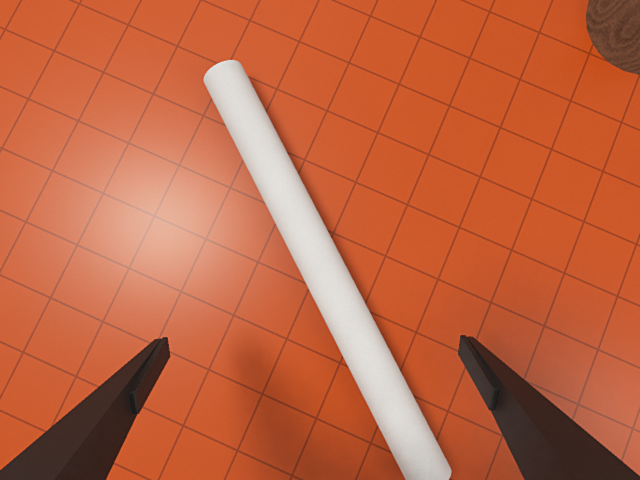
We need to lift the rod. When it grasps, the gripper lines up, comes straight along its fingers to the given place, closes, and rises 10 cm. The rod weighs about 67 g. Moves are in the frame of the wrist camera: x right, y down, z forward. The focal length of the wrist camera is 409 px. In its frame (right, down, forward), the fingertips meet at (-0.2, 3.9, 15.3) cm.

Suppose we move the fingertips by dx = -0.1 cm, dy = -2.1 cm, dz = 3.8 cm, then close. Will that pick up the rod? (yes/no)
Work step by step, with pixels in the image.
Open fingertips: (197, 280) and (428, 279)
Their height above the table: 1.6 cm
Way in: clear.
The fingers overlap it by 0.7 cm from their tips.
They meet a corner or a slope.
That's too steep for friction to hold.
Answer: no

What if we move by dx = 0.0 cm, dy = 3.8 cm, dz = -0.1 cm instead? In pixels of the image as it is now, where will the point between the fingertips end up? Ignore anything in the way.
(314, 447)

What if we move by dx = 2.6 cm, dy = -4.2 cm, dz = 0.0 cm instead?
(383, 232)

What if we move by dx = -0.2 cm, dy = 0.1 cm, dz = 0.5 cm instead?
(309, 345)
